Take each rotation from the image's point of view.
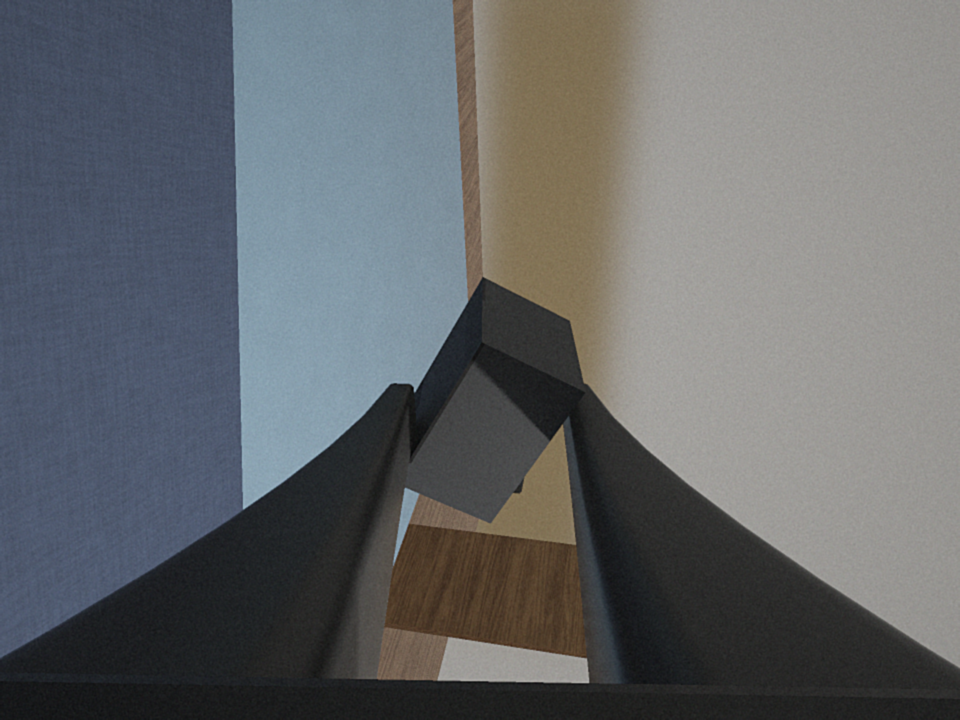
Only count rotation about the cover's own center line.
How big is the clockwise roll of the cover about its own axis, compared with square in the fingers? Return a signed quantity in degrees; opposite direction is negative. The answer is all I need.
+29
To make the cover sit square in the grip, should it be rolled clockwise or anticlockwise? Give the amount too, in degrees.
29° anticlockwise
